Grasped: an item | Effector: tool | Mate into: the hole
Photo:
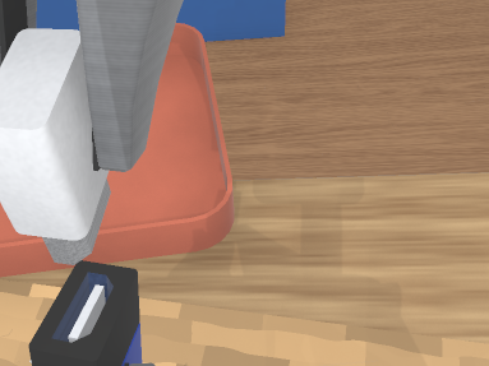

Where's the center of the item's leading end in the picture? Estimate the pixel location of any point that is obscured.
(86, 220)
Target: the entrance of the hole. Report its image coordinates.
(86, 306)
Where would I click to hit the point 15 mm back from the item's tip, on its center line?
(58, 148)
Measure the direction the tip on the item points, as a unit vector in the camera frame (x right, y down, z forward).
[0.17, 0.62, 0.77]
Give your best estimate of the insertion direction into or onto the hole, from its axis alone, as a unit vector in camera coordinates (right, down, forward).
[0.05, 0.86, 0.51]
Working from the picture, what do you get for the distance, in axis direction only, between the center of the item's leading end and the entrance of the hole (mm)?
14.0
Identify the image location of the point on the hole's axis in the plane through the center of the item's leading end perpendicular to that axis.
(78, 226)
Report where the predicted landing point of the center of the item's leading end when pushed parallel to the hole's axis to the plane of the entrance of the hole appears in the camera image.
(93, 299)
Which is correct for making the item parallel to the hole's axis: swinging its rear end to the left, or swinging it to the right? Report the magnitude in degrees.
9 degrees right
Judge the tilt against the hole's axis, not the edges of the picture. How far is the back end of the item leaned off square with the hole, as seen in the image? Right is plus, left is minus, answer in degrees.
-9°
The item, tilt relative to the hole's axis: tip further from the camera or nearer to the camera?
further
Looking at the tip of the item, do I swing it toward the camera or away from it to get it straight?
Toward
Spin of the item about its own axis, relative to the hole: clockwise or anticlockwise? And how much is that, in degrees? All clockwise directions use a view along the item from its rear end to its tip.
1 degree anticlockwise
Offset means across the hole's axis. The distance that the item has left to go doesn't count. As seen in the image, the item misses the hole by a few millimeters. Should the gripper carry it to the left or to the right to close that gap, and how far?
To the left, 1.1 mm
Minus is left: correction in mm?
-1.1 mm
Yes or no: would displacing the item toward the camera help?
Yes
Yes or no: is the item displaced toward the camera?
No
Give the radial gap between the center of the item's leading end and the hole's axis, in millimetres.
1.6
